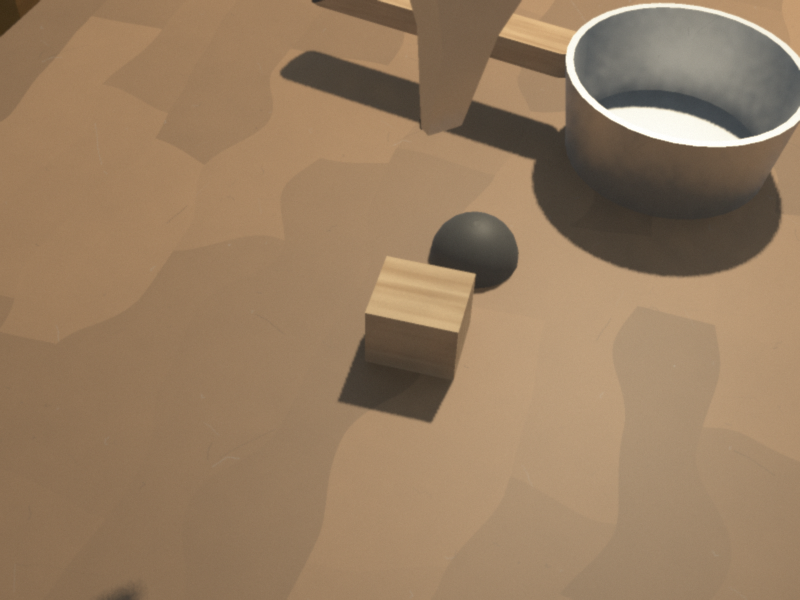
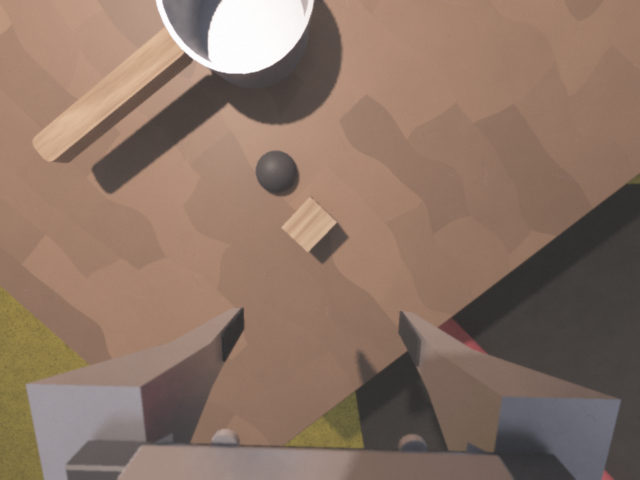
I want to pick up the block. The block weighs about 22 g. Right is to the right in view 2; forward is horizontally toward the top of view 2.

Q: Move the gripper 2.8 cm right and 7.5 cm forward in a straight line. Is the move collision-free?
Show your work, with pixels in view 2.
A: Path of the gripper's tip: [321, 320] to [391, 145]
Height above the table: 15.8 cm to 15.8 cm
Nothing is in the way.
Answer: Yes
